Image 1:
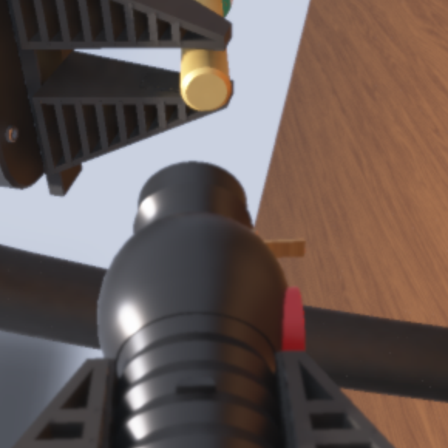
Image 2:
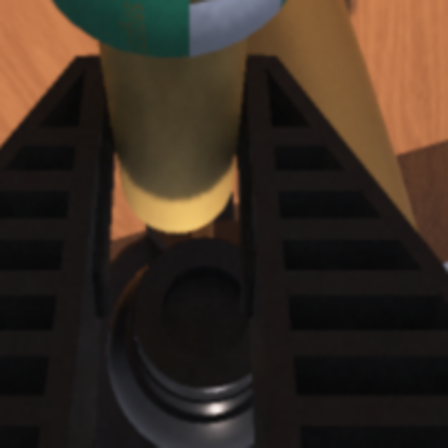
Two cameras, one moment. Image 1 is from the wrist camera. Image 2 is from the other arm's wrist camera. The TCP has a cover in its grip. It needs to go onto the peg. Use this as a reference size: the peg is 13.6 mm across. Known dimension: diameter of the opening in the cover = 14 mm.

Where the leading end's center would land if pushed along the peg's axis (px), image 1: [189, 79]
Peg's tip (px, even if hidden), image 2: [177, 177]

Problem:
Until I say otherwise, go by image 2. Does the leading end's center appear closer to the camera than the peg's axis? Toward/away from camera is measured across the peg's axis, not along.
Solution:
Yes

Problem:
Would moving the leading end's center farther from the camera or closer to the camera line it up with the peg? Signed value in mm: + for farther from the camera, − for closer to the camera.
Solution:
4.2
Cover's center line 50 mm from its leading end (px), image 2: [202, 365]
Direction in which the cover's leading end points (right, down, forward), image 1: [-0.02, -0.63, 0.78]

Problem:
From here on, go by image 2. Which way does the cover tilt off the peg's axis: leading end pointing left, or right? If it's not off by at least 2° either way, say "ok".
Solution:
ok
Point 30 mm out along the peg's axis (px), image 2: [179, 243]
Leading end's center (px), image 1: [192, 204]

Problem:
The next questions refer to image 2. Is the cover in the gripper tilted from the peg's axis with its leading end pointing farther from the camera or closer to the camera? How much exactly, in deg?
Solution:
0.0°
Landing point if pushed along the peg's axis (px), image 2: [210, 213]
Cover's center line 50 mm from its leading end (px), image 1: [197, 393]
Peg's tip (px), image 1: [206, 91]
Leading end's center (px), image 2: [205, 311]
